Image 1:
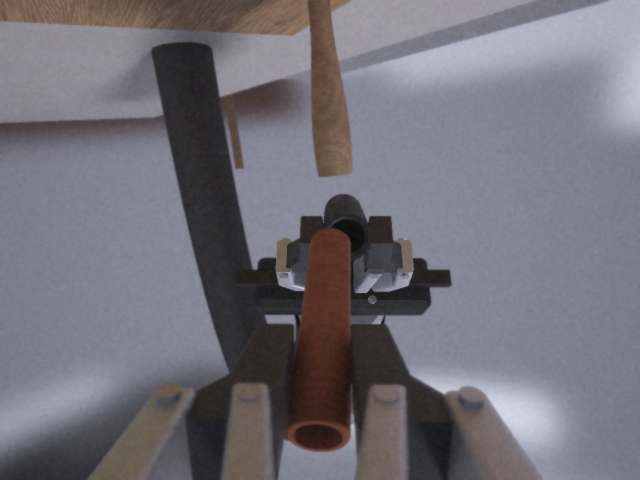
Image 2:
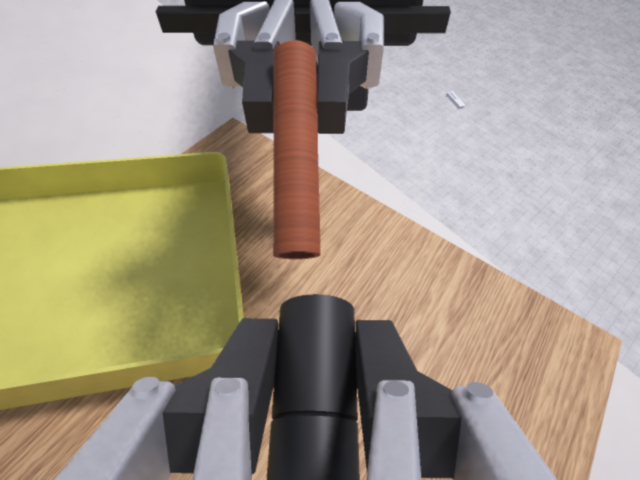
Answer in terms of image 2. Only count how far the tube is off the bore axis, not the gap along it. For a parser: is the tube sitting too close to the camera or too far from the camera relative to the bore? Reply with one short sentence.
It is too far from the camera.
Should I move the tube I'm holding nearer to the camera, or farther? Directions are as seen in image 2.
I should move it nearer.
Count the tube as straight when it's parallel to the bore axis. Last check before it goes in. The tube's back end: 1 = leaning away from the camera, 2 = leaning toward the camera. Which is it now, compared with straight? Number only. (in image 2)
2
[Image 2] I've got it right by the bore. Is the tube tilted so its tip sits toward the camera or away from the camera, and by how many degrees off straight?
Tip away from the camera, 21°
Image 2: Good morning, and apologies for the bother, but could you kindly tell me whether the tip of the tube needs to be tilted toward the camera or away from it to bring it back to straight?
Toward
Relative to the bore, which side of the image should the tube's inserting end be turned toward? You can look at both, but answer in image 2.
Left
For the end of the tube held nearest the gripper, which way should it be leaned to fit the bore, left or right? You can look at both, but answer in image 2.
right
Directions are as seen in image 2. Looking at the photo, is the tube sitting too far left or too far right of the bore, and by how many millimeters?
Too far left, 6.5 mm
